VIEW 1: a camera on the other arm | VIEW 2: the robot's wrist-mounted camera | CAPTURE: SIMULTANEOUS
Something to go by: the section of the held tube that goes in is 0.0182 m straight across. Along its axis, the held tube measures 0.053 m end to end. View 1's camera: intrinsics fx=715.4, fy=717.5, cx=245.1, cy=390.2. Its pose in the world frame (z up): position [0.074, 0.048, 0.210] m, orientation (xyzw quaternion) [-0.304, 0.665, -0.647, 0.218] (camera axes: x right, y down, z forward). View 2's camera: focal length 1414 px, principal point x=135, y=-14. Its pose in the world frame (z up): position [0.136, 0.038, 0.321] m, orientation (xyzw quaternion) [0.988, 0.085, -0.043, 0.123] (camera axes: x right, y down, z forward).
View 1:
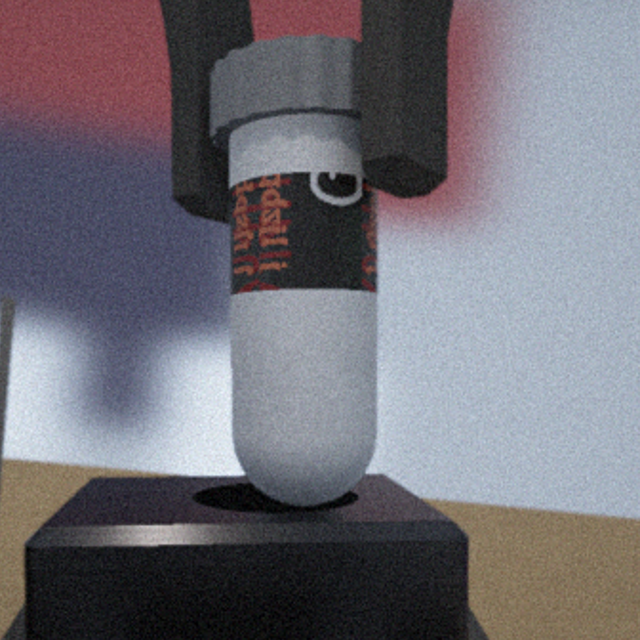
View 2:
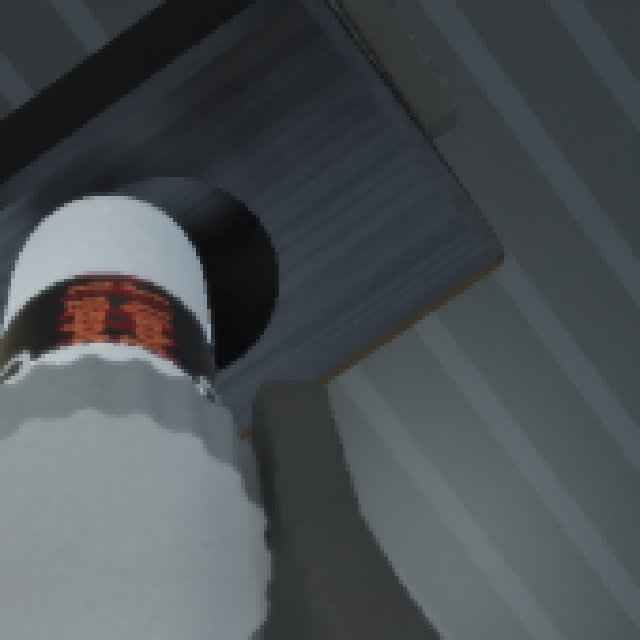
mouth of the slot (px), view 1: x=275, y=495
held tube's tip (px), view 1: x=304, y=503
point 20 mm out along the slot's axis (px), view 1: x=274, y=345
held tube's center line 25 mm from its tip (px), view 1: x=303, y=303
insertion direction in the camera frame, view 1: [0.01, 1.00, 0.04]
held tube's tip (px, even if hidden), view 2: x=109, y=256
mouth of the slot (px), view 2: x=169, y=281
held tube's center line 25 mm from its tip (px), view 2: x=105, y=371
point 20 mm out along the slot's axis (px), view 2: x=175, y=373
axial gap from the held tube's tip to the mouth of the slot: 0.1 mm
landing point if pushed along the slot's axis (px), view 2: x=109, y=255
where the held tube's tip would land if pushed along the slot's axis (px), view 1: x=304, y=504
